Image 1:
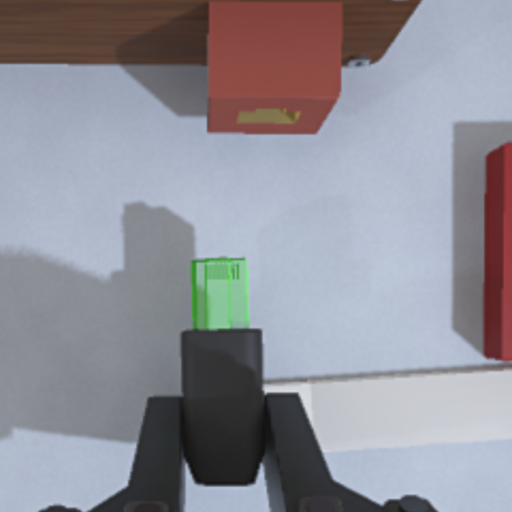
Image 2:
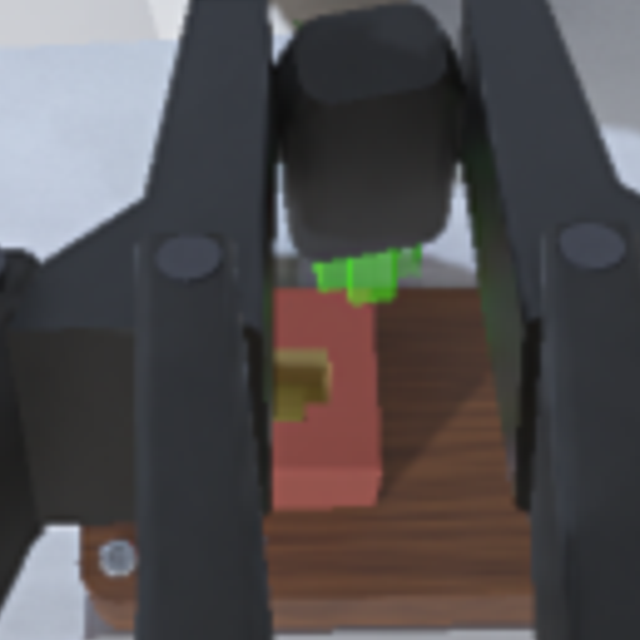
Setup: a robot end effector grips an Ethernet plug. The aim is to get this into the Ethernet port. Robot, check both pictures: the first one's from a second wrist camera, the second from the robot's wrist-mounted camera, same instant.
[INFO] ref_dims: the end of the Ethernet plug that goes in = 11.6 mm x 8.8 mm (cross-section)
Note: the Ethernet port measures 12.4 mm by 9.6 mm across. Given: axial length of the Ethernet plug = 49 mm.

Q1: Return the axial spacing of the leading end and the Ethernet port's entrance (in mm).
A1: 29.0 mm

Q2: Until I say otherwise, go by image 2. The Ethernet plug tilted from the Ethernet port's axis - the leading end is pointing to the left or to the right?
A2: Right

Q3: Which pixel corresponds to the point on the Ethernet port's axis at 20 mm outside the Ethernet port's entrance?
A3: x=282, y=322

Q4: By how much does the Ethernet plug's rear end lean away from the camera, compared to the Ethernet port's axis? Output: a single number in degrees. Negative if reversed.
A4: -1

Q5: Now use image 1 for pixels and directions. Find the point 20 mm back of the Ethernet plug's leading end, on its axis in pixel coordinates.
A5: x=222, y=352

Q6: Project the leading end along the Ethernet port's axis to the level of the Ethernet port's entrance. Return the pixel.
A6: x=221, y=123

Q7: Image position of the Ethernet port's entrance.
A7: x=267, y=117

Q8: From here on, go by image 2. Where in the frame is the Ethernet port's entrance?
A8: x=281, y=377

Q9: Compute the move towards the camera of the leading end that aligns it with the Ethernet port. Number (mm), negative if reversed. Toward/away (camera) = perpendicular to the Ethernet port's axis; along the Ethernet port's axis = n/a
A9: 5.2

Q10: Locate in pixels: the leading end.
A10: x=364, y=257

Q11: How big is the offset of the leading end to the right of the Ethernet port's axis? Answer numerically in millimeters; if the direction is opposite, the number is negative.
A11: 9.2

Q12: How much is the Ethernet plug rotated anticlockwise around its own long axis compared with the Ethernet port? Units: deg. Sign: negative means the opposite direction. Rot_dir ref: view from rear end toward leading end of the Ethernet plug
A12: 9

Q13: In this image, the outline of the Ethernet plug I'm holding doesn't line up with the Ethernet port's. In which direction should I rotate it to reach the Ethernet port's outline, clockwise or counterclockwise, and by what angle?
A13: Clockwise, 9°.

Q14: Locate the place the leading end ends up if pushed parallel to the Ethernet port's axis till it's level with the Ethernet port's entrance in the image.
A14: x=353, y=342

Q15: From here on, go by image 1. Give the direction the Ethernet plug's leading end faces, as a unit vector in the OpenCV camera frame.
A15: [-0.03, -1.00, -0.06]

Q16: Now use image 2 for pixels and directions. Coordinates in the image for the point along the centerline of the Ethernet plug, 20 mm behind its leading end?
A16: x=365, y=185

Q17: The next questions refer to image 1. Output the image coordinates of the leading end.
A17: x=219, y=260

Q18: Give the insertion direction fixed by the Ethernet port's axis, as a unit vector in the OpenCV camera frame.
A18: [0.01, -1.00, -0.07]
